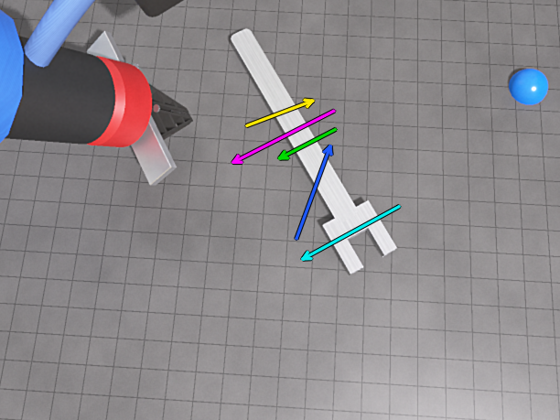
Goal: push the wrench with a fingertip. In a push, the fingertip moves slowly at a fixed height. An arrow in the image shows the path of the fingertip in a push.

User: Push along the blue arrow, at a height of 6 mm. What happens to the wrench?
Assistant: It slides, and turns counterclockwise by about 10° (seen from above).
